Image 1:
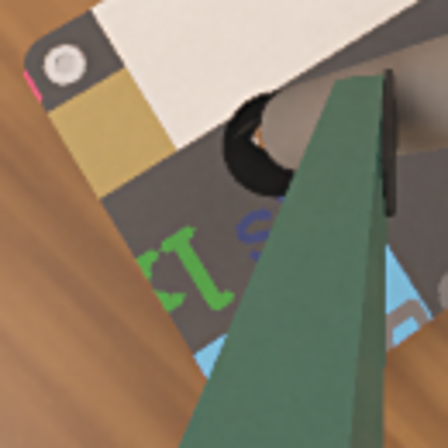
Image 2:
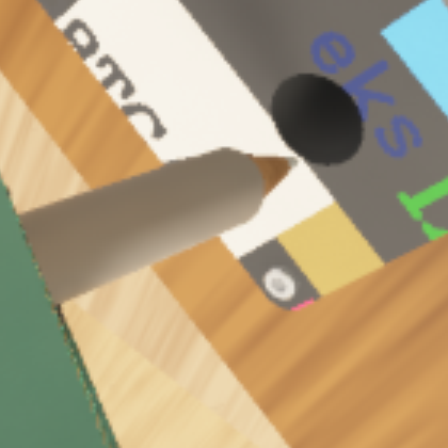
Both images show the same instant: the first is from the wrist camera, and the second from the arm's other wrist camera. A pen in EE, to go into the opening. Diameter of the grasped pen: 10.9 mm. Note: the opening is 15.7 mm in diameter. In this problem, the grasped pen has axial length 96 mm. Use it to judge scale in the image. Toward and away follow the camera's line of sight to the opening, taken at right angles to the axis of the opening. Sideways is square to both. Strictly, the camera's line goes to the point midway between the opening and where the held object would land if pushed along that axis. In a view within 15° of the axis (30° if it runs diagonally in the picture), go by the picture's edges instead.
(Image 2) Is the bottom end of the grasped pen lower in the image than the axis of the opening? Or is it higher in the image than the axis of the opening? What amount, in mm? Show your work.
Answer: Leading end at (295, 161), opening at (316, 120)
Gap along the axis ≈ 8.3 mm
Pushed straight in, it lands at (320, 136)
Its miss has a component of 14.8 px toward the bottom of the picture
Scale that way ≈ 6.58 px/mm
Offset = 14.8 / 6.58 = 2.2 mm
Answer: 2.2 mm lower
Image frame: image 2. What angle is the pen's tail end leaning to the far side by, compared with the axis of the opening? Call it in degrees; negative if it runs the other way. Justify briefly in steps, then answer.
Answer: Leading end at (295, 161)
50 mm back along its center line: (103, 234)
If it were straight, that would be at (109, 346)
The difference has a component of 58.1 px to the near side
At about 5.49 px/mm, that's 58.1 / 5.49 = 10.6 mm
Its tail end leans asin(10.6 / 50) = 12° that way, so its leading end points to the far side
Answer: -12
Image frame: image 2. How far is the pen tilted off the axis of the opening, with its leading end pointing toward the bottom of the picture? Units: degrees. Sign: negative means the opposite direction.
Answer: 11
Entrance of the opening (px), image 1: (276, 143)
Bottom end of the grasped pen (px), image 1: (256, 138)
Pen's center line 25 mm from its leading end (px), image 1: (314, 124)
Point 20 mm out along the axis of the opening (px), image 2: (254, 179)
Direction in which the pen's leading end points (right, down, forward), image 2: [0.58, -0.11, 0.81]
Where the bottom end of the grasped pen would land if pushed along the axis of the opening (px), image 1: (256, 144)
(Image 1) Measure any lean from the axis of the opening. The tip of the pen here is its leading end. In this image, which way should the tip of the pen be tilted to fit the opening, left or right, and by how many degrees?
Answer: Right, 17 degrees
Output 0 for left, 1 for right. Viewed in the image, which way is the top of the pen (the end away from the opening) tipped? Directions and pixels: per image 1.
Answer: 1
